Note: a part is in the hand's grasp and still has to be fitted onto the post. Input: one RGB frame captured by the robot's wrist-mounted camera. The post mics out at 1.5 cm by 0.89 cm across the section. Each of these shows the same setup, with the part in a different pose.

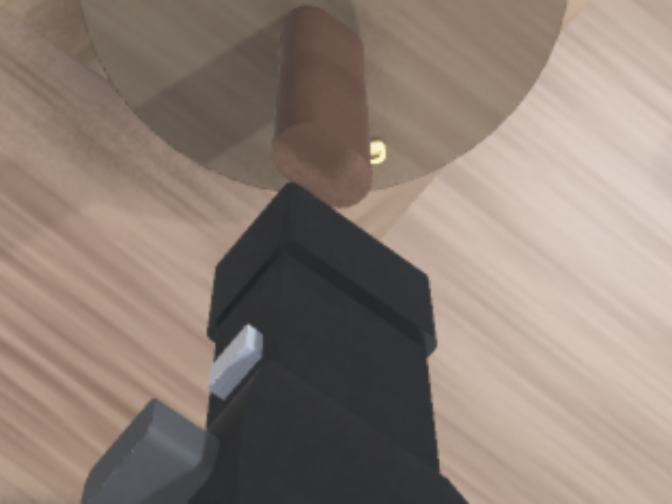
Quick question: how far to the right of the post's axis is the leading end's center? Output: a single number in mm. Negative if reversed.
0.0
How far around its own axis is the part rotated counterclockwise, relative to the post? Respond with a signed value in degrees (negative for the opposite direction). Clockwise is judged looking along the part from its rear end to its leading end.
0
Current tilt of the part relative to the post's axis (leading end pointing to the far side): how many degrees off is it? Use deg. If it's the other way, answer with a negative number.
0
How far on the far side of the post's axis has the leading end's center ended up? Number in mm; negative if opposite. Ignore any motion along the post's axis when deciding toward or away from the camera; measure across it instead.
0.0
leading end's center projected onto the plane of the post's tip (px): [322, 166]
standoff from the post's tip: 27.8 mm

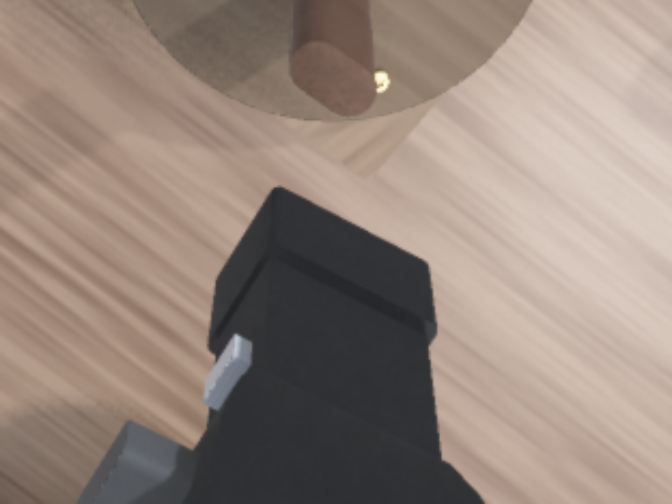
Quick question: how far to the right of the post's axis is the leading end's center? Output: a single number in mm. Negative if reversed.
-1.7
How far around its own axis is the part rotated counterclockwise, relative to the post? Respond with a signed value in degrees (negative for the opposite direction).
+8
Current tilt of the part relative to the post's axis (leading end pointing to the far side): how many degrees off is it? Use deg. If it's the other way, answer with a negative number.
0
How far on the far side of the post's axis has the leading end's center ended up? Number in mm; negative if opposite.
-0.5
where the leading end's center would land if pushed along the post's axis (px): [322, 76]
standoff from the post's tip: 58.3 mm

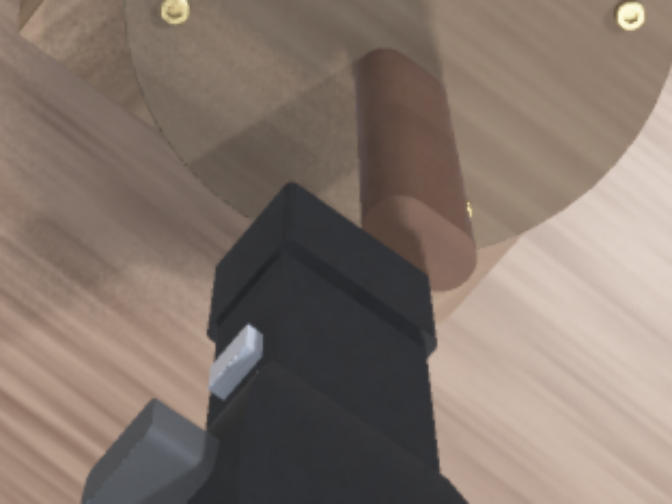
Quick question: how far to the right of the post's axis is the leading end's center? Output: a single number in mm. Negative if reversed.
-11.7
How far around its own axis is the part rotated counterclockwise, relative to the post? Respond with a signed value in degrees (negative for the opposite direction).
0
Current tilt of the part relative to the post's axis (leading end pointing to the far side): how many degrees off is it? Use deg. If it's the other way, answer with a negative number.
0
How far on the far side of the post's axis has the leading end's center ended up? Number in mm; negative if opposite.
+3.1
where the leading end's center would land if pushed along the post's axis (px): [322, 273]
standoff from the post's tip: 0.2 mm
